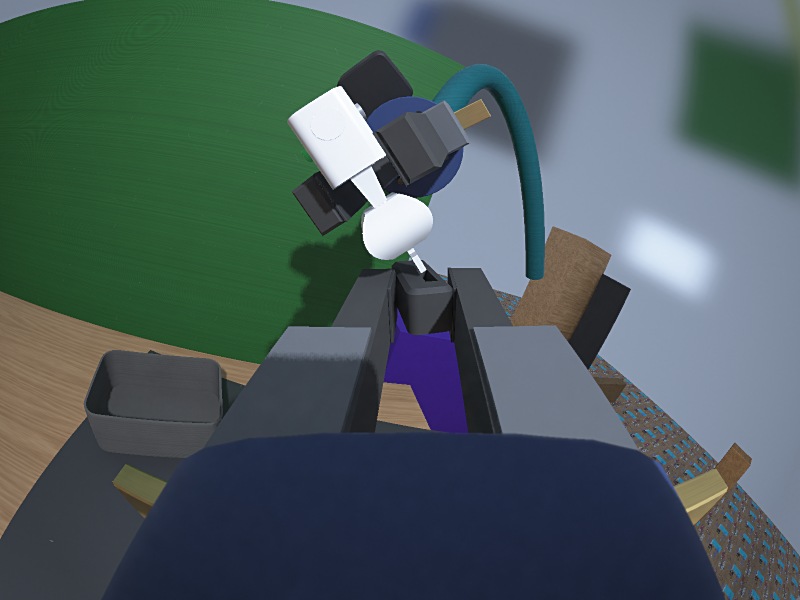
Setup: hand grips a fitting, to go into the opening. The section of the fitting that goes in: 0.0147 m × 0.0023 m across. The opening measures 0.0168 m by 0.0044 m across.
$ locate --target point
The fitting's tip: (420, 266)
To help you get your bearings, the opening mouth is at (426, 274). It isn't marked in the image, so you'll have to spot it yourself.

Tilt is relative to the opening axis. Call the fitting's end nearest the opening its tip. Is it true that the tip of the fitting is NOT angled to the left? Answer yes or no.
yes
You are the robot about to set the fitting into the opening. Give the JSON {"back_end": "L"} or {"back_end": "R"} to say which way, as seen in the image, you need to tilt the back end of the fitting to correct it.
{"back_end": "R"}
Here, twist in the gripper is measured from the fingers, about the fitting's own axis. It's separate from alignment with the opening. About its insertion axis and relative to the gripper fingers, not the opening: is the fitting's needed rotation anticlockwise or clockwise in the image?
clockwise
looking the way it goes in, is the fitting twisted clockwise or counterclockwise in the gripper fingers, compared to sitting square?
counterclockwise
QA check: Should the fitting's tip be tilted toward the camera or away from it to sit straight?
The tip should be tilted 8° toward the camera.
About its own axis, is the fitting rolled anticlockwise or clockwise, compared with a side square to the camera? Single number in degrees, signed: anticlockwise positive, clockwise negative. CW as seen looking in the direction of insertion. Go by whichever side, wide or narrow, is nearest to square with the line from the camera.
2
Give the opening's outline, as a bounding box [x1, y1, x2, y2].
[415, 268, 437, 281]
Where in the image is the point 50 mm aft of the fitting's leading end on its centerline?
(347, 153)
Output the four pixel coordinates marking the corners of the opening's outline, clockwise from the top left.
(415, 269), (426, 268), (437, 280), (425, 281)
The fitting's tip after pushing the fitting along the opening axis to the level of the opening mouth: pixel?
(420, 272)
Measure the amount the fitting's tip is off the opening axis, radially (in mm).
4.4 mm
